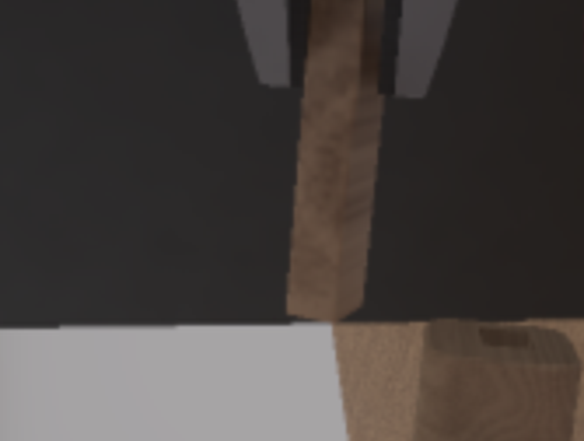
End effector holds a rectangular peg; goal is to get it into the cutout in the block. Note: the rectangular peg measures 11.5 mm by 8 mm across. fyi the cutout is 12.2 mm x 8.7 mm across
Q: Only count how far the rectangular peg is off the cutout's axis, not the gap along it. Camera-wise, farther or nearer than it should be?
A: Nearer
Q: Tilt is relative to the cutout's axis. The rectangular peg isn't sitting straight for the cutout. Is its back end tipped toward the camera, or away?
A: Toward
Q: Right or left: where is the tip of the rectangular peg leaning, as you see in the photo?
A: left
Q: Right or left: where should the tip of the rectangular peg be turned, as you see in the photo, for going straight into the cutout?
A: right
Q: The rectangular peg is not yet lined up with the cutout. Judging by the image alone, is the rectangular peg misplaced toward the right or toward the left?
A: Toward the left
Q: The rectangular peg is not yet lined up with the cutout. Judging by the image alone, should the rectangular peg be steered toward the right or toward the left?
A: Toward the right
